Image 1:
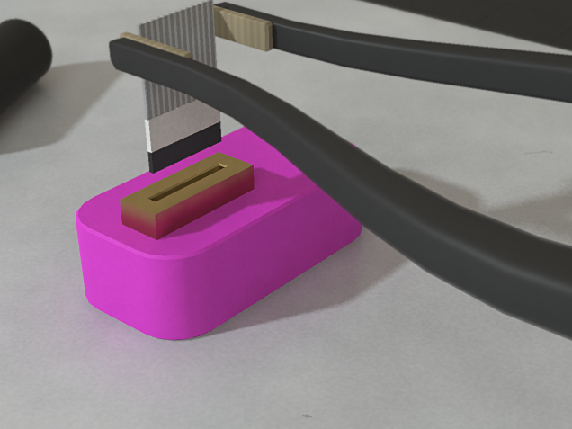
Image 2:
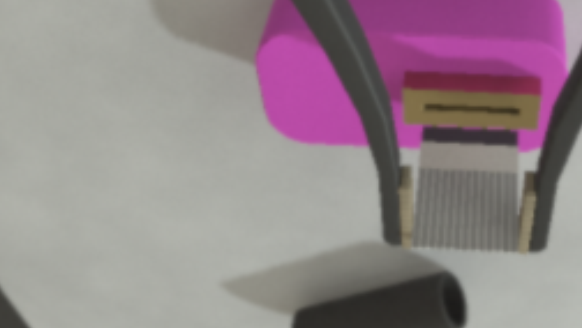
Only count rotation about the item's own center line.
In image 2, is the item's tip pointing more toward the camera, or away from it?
away
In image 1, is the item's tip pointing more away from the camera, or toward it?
away
